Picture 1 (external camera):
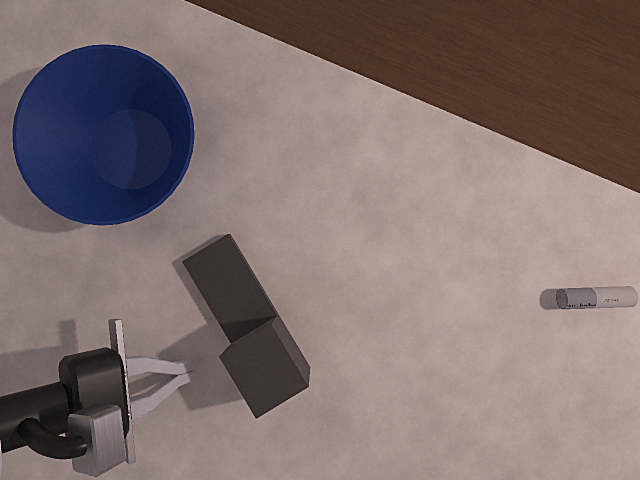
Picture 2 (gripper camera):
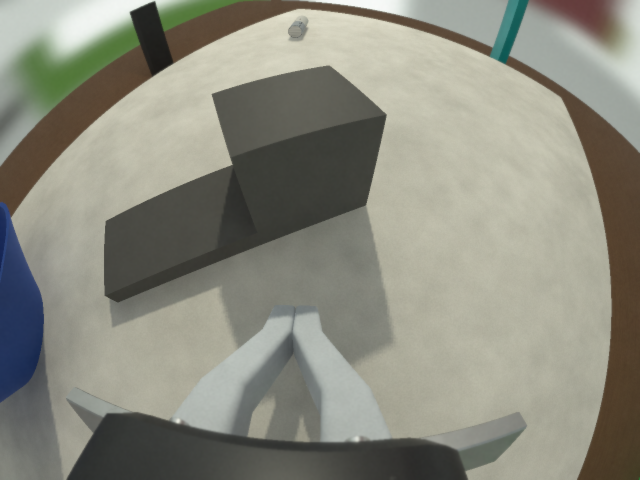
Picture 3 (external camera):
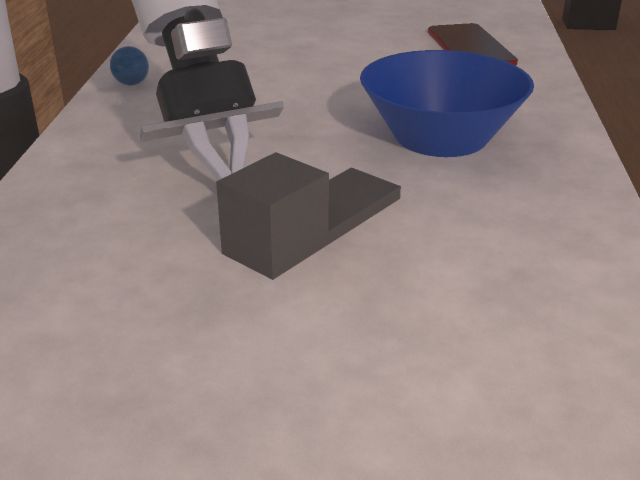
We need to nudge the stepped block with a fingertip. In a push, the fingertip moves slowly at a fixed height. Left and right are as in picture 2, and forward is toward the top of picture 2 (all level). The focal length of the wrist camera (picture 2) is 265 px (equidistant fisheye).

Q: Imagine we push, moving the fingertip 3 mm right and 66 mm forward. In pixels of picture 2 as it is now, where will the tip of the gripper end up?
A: [306, 195]

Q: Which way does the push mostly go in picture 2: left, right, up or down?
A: up

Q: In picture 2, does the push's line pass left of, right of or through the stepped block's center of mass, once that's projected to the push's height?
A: Right of it

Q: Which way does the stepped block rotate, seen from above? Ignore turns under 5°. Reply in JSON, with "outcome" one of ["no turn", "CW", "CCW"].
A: {"outcome": "CCW"}

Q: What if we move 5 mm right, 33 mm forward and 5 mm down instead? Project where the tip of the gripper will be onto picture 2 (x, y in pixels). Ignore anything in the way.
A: [309, 254]
